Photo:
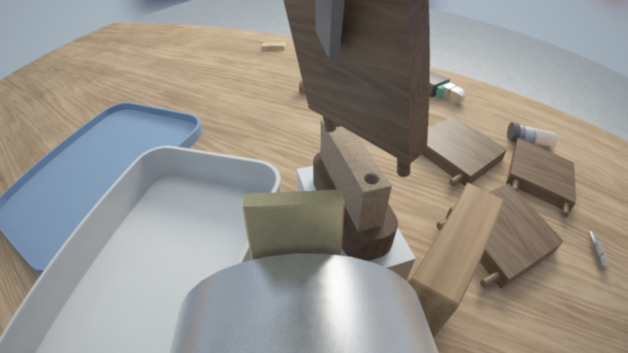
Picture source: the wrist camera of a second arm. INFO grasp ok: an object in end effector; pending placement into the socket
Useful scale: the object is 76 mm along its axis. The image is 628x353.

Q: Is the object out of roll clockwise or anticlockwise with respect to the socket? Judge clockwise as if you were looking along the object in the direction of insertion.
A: Anticlockwise

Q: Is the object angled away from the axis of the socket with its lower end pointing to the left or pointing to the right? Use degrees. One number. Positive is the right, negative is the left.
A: +10

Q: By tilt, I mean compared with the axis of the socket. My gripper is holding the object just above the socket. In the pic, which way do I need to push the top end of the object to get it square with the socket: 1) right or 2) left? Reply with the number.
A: 1

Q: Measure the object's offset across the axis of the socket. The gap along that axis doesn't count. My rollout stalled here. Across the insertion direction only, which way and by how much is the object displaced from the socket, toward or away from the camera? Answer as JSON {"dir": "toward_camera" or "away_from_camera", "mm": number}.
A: {"dir": "toward_camera", "mm": 9.2}

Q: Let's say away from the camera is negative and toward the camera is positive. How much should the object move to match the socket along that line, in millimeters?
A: -9.2 mm

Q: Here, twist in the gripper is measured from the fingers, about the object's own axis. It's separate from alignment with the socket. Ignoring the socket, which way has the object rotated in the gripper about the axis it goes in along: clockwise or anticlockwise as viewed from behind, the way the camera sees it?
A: anticlockwise

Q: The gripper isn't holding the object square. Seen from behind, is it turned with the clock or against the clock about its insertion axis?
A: It's turned against the clock.

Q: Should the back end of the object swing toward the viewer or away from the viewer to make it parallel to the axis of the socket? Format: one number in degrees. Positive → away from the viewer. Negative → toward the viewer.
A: +5
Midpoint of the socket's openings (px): (352, 148)
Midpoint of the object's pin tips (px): (364, 149)
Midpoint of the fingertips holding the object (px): (356, 36)
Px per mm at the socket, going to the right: 2.0
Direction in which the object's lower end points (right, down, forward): [0.18, 0.70, 0.69]
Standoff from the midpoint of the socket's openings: 6.7 mm
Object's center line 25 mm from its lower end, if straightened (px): (369, 101)
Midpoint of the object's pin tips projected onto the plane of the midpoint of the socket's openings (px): (362, 160)
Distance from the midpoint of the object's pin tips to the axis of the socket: 10.9 mm
